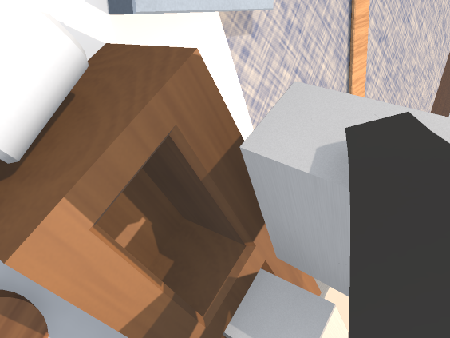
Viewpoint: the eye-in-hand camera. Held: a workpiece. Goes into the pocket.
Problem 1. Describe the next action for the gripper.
Swing the workpiece's back end 5 degrees toward the top of the picture and 5 degrees nearer to the camera, pivoting on its leading end. Twist it 4 degrees anticlockwise, as seen from its back end. Shift the workpiece 24.0 mm toward the bottom of the picture and 15.2 mm nearer to the camera. Then guide it straight in.

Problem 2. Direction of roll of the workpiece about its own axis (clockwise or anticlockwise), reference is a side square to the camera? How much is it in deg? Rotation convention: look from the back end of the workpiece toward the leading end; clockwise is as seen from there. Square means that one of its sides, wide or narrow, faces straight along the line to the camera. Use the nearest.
31 degrees clockwise
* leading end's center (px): [283, 179]
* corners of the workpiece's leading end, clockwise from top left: [293, 80], [312, 201], [275, 257], [238, 146]
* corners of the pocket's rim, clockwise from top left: [174, 136], [251, 248], [207, 320], [101, 226]
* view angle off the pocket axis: 52 degrees
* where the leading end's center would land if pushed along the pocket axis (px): [252, 170]
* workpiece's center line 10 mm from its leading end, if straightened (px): [315, 189]
